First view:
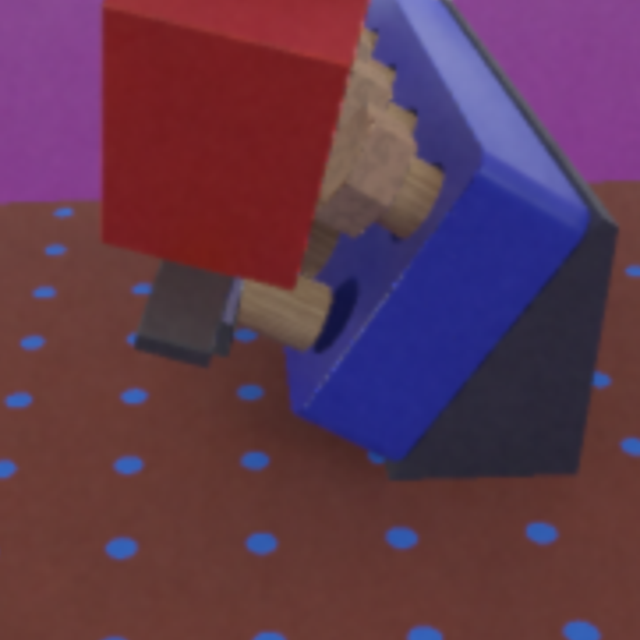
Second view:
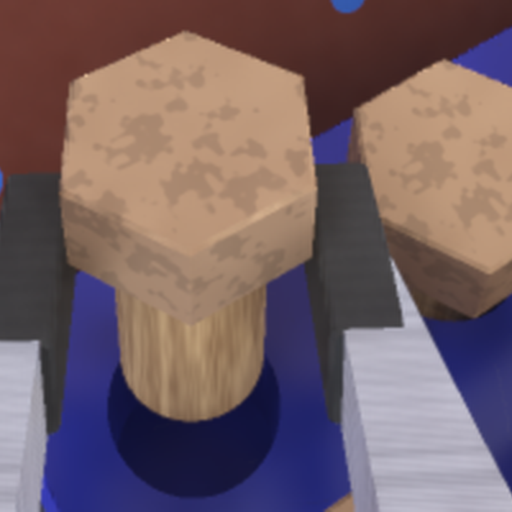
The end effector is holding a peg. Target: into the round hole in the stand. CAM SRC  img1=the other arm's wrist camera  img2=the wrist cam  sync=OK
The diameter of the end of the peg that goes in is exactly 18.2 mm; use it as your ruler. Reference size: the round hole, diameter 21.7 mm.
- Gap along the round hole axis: 3 mm
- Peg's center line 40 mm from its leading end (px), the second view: (187, 140)
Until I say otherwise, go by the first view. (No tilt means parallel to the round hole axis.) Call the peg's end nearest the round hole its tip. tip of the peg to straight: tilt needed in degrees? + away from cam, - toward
+6°
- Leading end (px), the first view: (315, 320)
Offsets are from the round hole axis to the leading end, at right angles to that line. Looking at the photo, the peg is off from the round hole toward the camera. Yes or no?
No
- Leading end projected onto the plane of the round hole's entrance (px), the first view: (324, 324)
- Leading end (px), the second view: (192, 349)
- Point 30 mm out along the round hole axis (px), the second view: (191, 292)
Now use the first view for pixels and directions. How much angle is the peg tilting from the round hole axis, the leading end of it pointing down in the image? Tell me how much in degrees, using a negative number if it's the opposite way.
-5
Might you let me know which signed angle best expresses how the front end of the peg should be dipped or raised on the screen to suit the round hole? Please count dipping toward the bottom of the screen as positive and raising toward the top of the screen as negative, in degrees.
+5°
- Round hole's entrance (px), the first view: (335, 315)
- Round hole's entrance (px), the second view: (194, 402)
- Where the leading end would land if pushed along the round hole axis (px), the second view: (192, 357)
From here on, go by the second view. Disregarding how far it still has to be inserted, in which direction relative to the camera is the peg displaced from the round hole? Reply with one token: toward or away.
away
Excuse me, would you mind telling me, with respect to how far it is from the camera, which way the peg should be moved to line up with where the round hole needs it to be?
Nearer the camera
